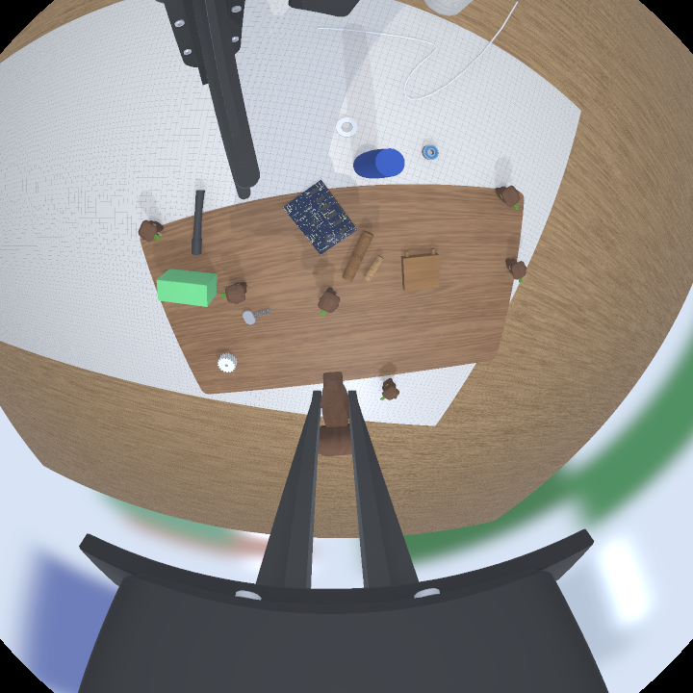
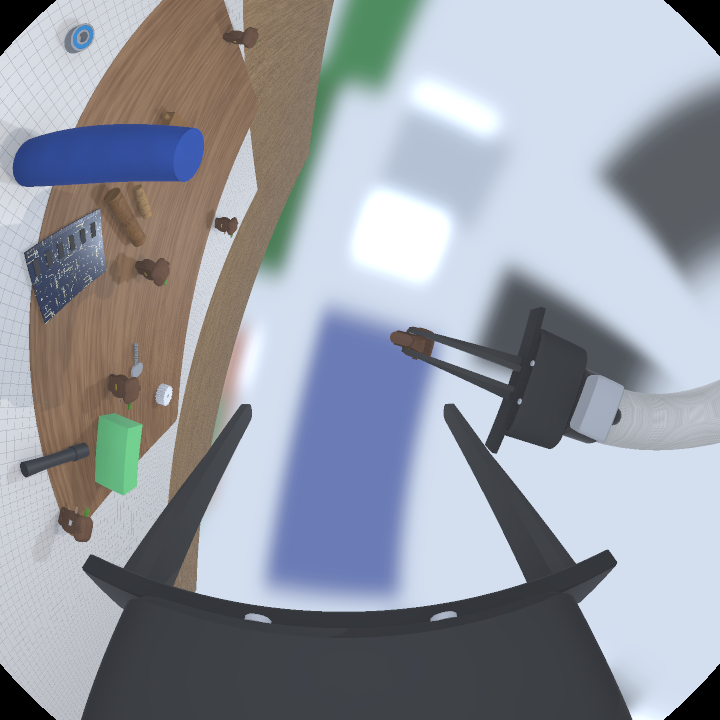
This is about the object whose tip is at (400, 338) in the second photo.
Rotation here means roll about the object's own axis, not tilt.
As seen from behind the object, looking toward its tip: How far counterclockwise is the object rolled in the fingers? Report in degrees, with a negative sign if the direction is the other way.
-3
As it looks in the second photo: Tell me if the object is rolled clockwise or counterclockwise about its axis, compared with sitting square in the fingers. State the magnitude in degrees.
counterclockwise, 3 degrees
